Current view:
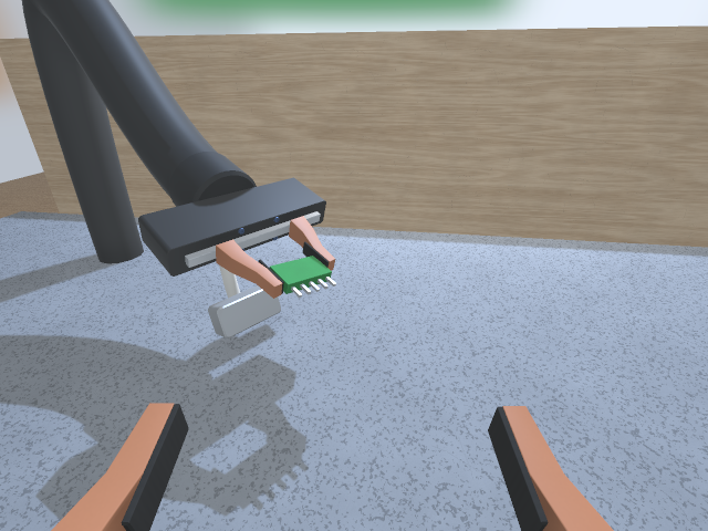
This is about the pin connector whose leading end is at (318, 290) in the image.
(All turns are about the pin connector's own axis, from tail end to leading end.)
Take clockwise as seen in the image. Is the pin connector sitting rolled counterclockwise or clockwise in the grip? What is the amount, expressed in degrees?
clockwise, 7 deg
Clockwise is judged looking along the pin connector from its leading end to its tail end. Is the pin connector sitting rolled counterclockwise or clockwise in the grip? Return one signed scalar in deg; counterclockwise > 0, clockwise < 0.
-7
